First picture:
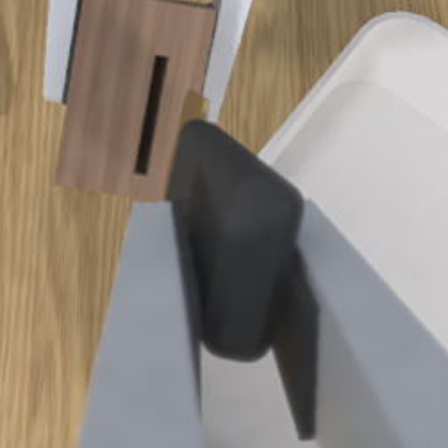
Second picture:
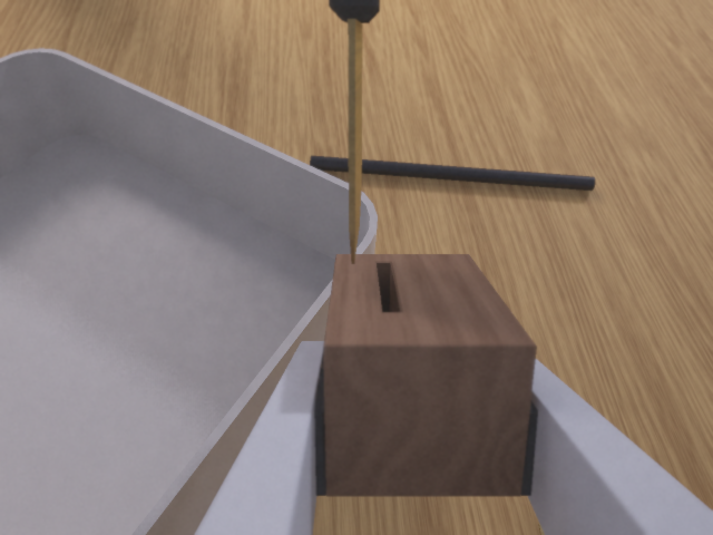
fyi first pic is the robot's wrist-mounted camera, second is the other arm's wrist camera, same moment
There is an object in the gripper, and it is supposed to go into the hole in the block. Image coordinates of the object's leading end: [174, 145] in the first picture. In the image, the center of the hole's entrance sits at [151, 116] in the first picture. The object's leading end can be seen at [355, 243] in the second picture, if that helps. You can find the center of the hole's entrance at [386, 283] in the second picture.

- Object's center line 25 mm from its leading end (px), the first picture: [183, 160]
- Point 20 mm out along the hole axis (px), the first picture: [154, 133]
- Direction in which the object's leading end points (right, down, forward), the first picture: [-0.05, -0.08, 1.00]
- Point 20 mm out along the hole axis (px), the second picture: [388, 182]
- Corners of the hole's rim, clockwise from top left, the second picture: [376, 261], [390, 261], [401, 311], [382, 311]
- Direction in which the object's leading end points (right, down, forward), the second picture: [0.00, 0.92, 0.39]
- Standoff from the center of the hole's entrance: 6.9 mm
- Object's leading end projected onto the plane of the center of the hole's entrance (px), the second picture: [355, 275]
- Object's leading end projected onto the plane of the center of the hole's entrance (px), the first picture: [172, 138]
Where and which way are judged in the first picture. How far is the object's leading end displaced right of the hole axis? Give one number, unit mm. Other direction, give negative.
5.3
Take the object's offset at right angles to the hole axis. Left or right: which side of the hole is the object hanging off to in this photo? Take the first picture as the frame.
right
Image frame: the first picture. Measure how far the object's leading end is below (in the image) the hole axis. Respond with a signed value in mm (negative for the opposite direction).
5.8
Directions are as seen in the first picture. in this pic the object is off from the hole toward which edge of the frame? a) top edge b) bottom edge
b
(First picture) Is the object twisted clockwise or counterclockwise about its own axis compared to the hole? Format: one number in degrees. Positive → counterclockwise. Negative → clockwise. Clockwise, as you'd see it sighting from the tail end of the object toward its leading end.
-3
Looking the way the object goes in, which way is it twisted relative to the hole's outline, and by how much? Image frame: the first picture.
Clockwise, 3°
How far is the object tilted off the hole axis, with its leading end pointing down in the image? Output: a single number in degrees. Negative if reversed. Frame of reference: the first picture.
6
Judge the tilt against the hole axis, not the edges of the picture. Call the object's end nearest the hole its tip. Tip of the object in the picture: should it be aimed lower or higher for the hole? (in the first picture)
higher
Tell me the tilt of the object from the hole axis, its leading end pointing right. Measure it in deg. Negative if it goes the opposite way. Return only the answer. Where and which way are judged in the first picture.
-1
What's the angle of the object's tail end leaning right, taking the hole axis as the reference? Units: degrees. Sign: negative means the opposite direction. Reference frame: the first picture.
1
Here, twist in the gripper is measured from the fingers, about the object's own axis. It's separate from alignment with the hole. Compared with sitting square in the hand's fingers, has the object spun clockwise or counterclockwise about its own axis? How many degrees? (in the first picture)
14 deg clockwise
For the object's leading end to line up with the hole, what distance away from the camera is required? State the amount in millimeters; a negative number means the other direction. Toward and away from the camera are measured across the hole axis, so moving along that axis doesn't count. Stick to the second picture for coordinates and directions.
-4.6
